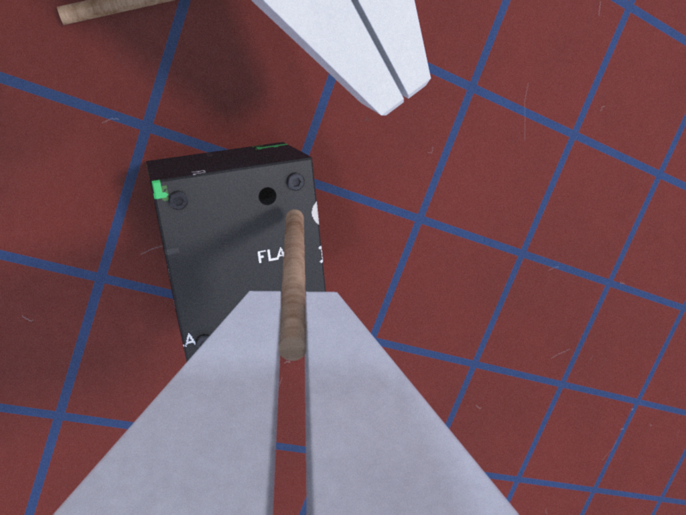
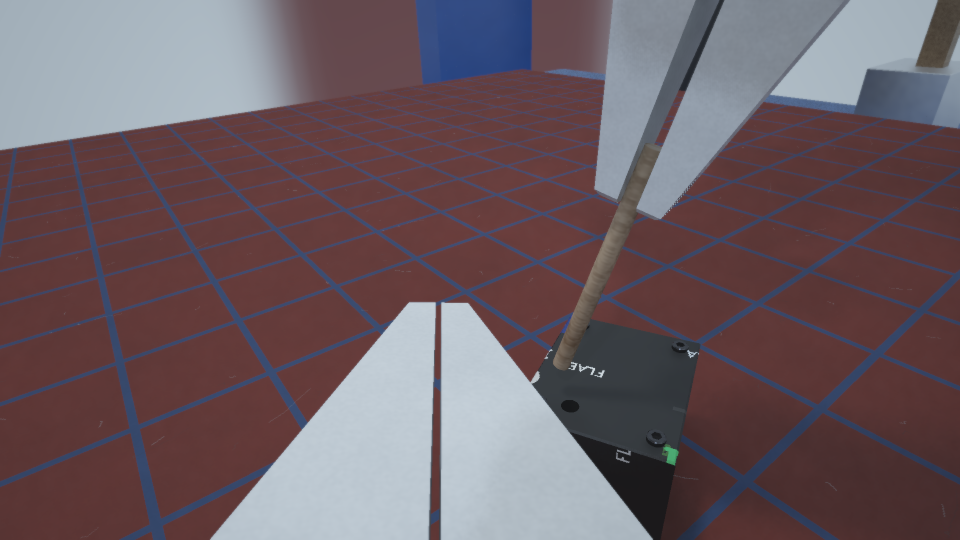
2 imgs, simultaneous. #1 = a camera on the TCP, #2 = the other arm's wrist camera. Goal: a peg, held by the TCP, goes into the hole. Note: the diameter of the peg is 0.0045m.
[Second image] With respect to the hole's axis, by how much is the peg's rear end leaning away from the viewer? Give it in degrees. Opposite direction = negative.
0
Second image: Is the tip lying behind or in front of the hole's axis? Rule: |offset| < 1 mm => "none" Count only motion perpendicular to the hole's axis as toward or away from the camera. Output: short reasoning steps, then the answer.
The second image: tip at (560, 364), hole at (570, 406)
The first image: tip at (294, 217), hole at (267, 196)
Let g be the gap along the axis, d the offset away from the second image's camera, and s the offset to the right in the second image
s ≈ -3.0 mm
In the second image it looks 10.6 mm out along the axis: 0.73 g + 0.68 d + 0.01 s = 10.6
In the first image it looks 8.7 mm out along the axis: 0.3 g + 0.89 d - 0.35 s = 8.7
Solving: g = 9.6 mm, d = 5.4 mm
Answer: behind
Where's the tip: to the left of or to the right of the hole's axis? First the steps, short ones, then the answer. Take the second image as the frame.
Tip at (560, 364), hole at (570, 406)
Gap along the axis ≈ 9.4 mm
Pushed straight in, it lands at (559, 391)
Its miss has a component of 11.2 px to the left
Scale that way ≈ 3.74 px/mm
Offset = 11.2 / 3.74 = 3.0 mm
Answer: left
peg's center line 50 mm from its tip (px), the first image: (293, 314)
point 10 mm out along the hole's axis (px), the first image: (276, 204)
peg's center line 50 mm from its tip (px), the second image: (633, 196)
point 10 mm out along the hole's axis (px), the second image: (571, 376)
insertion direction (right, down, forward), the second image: [0.04, 0.87, 0.48]
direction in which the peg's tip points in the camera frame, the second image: [-0.24, 0.82, 0.52]
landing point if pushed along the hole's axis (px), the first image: (285, 209)
